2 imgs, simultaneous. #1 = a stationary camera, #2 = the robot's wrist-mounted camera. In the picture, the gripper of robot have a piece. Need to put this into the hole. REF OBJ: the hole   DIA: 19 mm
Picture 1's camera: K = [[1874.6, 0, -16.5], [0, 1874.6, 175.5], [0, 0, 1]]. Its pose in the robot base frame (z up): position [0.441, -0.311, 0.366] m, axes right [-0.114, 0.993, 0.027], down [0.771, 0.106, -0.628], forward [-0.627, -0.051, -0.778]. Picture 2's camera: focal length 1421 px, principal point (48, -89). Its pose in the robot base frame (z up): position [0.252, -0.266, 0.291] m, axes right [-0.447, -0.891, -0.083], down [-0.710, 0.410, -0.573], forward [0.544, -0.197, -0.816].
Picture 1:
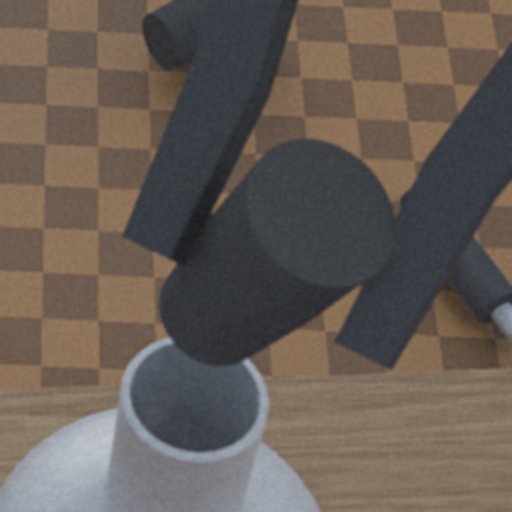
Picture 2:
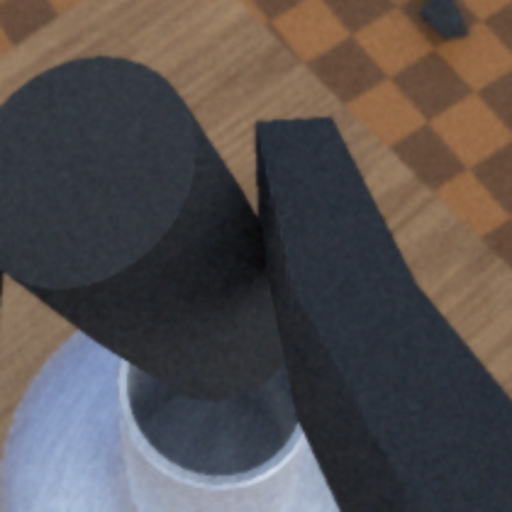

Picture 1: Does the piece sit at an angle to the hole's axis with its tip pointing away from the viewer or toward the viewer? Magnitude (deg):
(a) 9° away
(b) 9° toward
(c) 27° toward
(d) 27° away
a

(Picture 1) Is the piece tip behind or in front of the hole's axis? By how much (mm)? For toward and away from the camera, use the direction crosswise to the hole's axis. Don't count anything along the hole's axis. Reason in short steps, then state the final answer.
Picture 1: tip at (212, 312), hole at (194, 395)
Picture 2: tip at (218, 318), hole at (214, 383)
Let g be the gap along the axis, d the offset away from picture 1's camera, and s the offset to the right in picture 1
s ≈ 0.0 mm
In picture 1 it looks 11.6 mm out along the axis: 0.55 g + 0.84 d = 11.6
In picture 2 it looks 5.9 mm out along the axis: 0.29 g - 0.87 d - 0.41 s = 5.9
Solving: g = 20.8 mm, d = 0.2 mm
Answer: Behind, 0.2 mm

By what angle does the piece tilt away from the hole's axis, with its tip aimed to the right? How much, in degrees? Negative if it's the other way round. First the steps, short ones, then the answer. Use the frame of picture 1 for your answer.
Tip at (212, 312)
30 mm back along its center line: (307, 224)
If it were straight, that would be at (242, 174)
The difference has a component of 74.2 px to the right
At about 8.19 px/mm, that's 74.2 / 8.19 = 9.1 mm
Its back end leans asin(9.1 / 30) = 18° that way, so its tip points to the left
Answer: -18
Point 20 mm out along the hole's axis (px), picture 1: (211, 317)
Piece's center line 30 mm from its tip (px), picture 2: (97, 188)
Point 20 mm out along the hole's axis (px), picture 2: (217, 321)
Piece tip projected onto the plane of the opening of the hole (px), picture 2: (215, 384)
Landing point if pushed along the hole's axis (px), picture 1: (194, 395)

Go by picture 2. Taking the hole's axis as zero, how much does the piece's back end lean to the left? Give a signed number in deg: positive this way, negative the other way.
20
